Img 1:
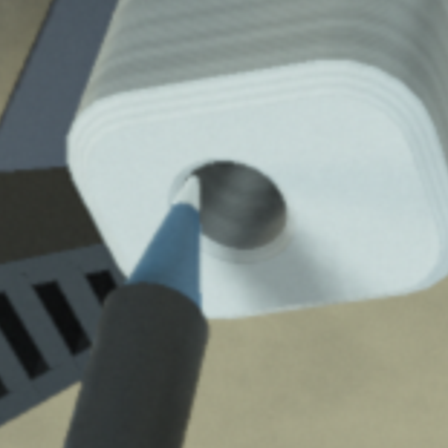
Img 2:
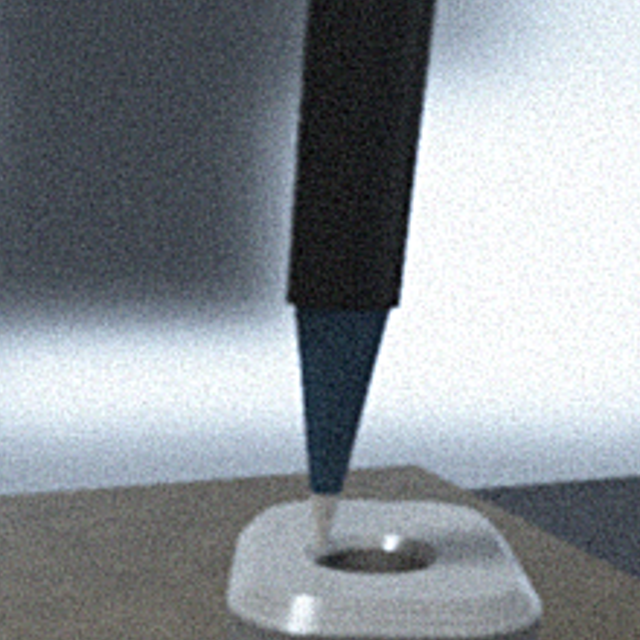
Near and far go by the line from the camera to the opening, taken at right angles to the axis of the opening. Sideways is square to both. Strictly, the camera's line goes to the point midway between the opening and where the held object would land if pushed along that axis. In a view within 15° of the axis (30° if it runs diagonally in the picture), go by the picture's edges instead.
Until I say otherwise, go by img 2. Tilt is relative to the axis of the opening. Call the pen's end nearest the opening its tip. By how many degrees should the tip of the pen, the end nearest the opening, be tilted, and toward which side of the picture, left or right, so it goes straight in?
3° to the right
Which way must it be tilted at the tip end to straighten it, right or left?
right
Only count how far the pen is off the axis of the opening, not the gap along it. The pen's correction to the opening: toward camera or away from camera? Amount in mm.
Away from camera, 1.8 mm.
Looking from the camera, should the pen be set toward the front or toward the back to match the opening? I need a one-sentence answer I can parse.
It should be set toward the back.
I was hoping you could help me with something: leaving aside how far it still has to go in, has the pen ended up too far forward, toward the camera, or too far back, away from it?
forward
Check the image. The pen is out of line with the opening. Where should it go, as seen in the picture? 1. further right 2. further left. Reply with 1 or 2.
1
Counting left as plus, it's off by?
4.1 mm
